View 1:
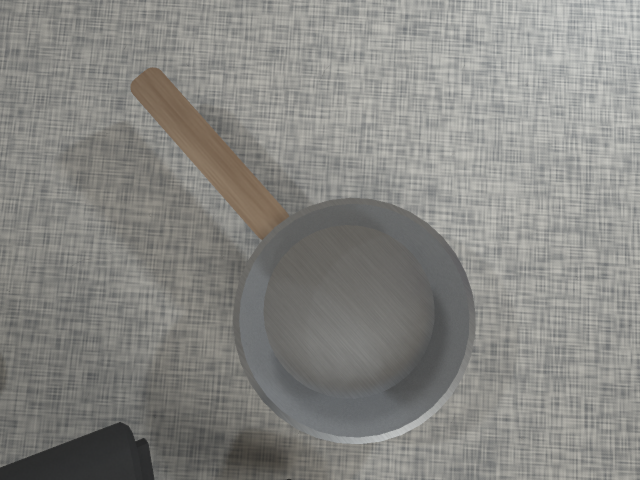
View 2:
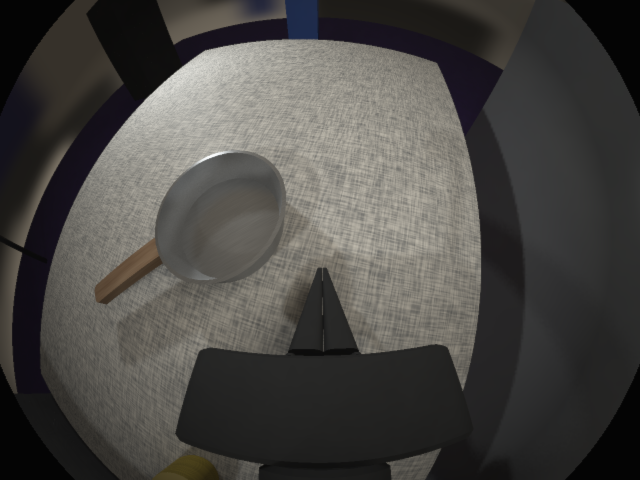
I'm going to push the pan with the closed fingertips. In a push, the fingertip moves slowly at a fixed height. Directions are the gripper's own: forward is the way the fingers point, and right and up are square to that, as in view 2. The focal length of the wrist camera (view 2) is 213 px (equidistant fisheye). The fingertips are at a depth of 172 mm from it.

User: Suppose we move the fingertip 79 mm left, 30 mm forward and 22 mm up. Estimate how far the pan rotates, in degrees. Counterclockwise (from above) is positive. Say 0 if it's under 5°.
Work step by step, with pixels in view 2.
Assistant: The push goes from (322, 274) to (235, 233).
In view 2, it goes mostly left.
The center of mass is at (213, 224).
The push's line passes through the center of mass.
Pushing left, through the center of mass, slides it with almost no turn.
Answer: 0
